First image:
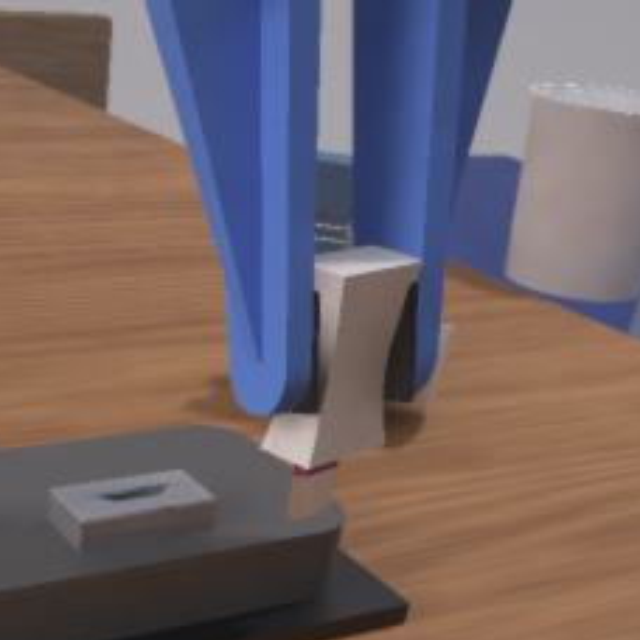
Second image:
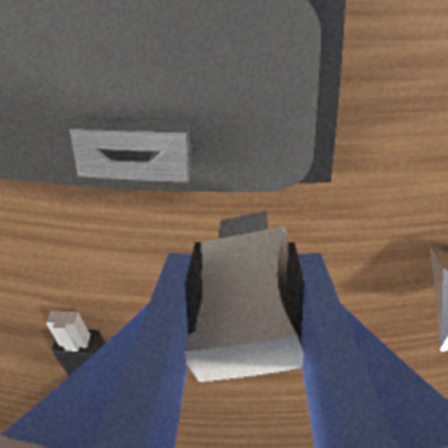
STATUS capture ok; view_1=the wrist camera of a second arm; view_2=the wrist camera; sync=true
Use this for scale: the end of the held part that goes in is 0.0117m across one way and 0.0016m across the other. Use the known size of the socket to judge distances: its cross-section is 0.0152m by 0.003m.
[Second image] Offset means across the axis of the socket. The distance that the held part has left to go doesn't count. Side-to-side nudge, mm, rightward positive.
-28.9 mm
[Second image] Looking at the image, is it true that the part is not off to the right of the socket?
No
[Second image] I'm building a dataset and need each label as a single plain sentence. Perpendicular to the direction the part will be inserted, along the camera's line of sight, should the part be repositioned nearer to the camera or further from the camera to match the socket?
It should be repositioned nearer to the camera.
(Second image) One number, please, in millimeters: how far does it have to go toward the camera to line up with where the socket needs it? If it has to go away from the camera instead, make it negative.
+12.0 mm
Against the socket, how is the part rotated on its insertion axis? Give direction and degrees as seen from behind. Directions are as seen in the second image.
Anticlockwise 15°
